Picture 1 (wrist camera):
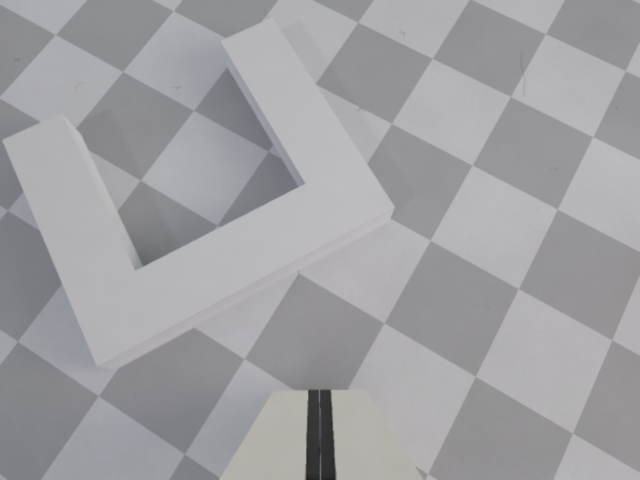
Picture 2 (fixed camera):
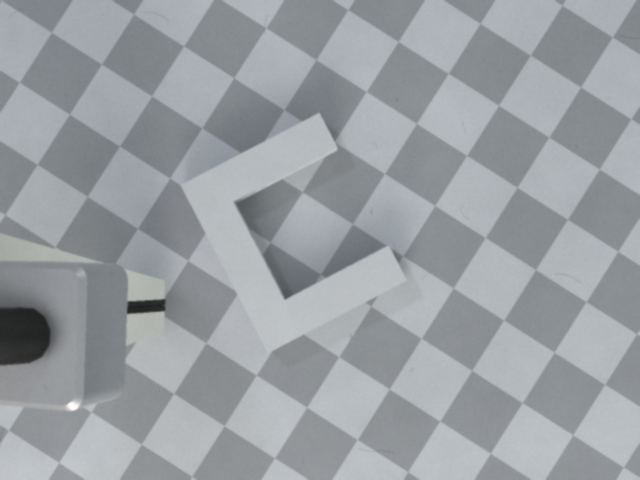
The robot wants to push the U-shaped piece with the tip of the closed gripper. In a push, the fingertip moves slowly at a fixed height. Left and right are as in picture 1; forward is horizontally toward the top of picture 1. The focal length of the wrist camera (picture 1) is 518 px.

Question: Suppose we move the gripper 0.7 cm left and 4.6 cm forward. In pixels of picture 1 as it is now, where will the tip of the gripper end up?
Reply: (292, 222)

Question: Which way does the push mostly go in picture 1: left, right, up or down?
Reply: up

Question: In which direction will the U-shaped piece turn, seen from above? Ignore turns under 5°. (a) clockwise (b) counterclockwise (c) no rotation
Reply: b
